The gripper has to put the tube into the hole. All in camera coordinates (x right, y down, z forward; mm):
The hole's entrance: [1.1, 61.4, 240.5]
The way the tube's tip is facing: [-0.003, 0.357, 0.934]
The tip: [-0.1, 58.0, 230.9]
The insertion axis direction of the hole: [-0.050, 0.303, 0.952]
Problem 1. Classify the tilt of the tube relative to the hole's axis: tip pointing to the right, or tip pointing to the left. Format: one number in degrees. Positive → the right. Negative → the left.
3

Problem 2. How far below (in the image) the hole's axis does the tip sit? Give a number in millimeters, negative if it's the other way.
-0.3

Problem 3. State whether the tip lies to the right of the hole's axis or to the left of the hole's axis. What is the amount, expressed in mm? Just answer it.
left, 1.7 mm

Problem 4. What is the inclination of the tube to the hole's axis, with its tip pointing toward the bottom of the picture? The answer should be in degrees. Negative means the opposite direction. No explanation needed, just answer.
3
